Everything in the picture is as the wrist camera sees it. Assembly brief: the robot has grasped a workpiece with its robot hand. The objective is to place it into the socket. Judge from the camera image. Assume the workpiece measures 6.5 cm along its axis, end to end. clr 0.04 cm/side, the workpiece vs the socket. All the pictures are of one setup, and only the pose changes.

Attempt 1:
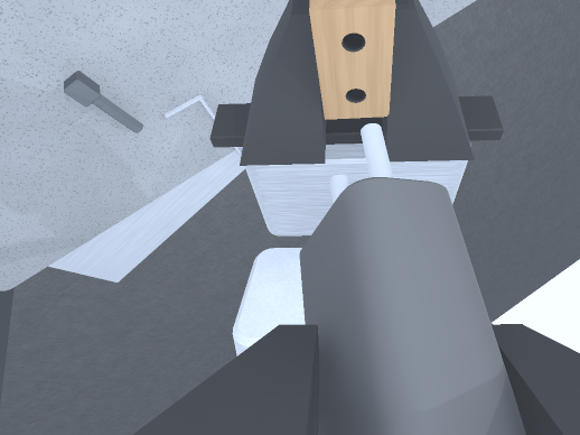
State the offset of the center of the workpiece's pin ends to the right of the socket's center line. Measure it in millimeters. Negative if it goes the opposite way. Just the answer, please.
-1

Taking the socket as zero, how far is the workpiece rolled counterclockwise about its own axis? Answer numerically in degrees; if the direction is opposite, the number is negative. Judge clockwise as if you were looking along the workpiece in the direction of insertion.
-24

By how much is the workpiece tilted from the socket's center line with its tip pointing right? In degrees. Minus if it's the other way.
-7

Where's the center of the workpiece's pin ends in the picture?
[353, 154]

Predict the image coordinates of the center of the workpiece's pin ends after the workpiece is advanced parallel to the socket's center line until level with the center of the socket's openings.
[350, 66]

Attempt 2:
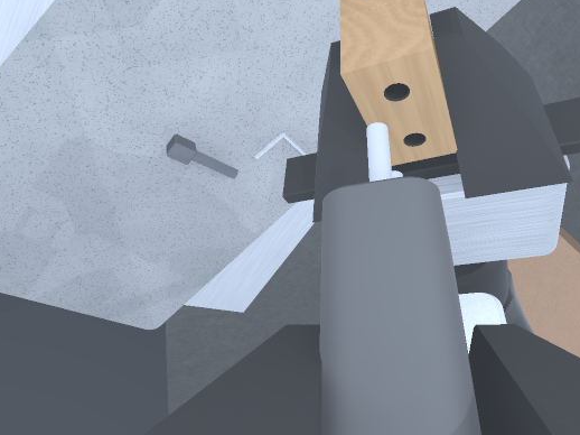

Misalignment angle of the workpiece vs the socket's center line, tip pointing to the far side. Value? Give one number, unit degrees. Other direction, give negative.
0

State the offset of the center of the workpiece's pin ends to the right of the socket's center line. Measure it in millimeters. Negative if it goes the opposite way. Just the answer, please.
-6

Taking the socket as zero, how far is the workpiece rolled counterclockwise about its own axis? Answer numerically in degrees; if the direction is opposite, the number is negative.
-4

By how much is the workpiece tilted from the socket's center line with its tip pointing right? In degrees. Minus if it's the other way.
0

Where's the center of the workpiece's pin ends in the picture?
[386, 152]

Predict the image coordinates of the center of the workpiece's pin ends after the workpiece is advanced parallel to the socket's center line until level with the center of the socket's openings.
[382, 114]

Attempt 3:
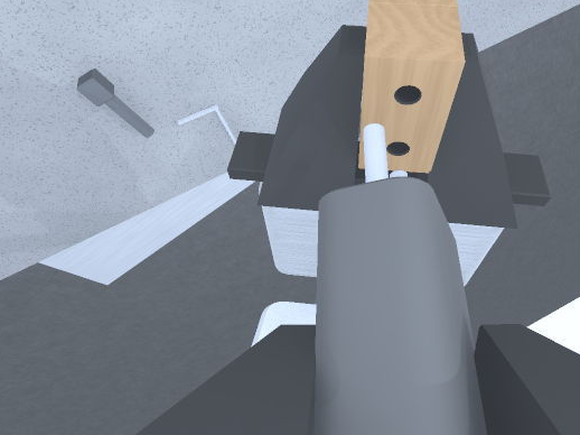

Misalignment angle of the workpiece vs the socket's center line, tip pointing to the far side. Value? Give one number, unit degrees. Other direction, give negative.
-2

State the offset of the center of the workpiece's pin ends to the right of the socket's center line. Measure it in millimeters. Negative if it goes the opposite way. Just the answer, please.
-3

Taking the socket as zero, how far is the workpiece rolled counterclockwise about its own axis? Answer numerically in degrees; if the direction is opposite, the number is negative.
22

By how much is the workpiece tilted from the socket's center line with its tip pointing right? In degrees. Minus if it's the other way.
-5

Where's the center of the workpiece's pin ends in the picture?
[386, 152]

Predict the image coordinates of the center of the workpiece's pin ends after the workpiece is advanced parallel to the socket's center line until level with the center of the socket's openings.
[387, 124]

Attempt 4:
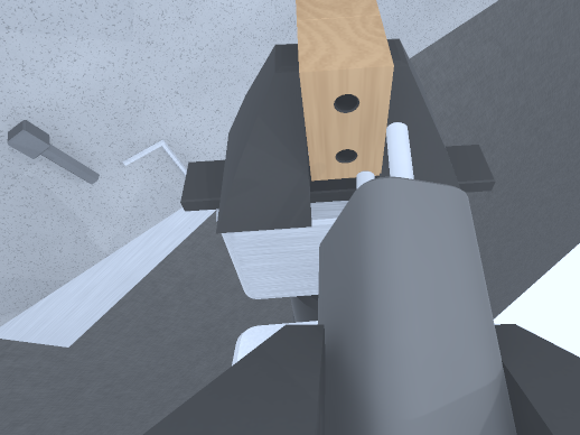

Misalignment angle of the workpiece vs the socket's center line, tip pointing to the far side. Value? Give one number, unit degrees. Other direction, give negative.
-3

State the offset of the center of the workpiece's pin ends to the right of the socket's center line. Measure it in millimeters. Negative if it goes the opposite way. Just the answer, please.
7

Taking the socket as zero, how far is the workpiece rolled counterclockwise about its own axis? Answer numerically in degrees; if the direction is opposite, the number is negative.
-17

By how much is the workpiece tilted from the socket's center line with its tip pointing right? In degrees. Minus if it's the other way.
5

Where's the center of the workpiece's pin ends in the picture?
[379, 152]

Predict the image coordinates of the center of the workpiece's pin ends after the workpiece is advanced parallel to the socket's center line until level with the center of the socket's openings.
[373, 122]

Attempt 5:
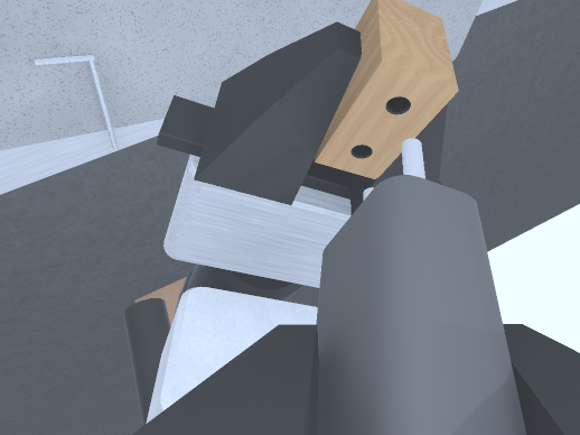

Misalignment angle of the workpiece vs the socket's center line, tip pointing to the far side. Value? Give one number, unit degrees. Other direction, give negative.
5

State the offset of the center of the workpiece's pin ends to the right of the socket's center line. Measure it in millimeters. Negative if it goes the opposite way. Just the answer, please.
2

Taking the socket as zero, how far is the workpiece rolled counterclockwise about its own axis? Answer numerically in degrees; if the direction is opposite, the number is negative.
1

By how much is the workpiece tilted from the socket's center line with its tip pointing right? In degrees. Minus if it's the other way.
1

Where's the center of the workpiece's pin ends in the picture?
[390, 169]

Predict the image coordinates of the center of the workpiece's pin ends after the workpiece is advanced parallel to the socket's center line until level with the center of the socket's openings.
[387, 133]

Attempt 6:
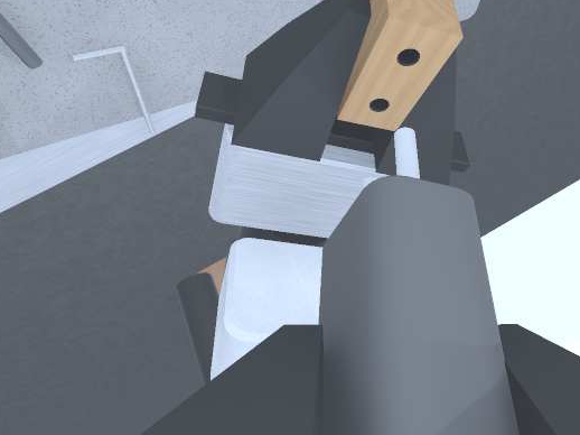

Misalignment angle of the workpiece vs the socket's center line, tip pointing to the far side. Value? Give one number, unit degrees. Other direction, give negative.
3

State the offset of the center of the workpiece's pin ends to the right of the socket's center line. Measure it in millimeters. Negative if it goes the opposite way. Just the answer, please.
-3

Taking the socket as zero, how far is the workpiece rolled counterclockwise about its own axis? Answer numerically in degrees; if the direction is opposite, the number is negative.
0

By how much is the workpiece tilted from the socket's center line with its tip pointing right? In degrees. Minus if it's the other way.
2

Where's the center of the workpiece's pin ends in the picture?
[386, 158]

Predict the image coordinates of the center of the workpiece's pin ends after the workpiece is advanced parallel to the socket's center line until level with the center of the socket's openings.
[378, 72]

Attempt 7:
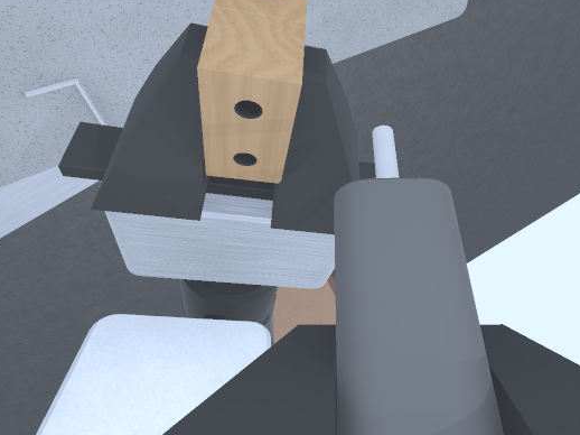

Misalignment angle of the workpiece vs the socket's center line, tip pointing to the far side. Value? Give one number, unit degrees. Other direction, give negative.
3

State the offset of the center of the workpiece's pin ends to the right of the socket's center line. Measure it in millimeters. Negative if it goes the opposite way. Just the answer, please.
30

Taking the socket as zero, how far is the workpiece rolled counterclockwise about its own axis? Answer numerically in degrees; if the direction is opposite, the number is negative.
14

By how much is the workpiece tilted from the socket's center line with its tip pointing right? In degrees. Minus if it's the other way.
-1

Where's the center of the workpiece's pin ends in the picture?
[379, 158]

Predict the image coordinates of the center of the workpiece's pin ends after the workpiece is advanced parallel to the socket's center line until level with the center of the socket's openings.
[378, 144]

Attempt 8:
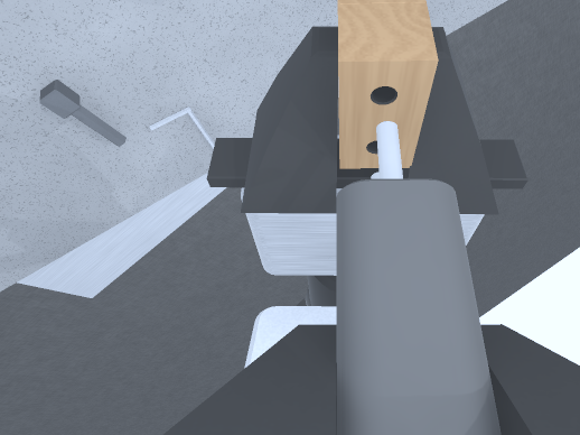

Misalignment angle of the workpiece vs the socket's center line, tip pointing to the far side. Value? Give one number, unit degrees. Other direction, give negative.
0

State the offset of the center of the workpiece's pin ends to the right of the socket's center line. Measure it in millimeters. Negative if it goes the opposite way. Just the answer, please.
0

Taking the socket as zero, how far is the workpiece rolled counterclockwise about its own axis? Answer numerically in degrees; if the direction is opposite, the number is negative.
0

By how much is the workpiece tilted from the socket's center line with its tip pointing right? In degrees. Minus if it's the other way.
0

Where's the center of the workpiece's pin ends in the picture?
[382, 152]

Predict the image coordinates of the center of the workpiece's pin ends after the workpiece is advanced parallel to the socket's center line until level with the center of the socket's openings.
[380, 123]
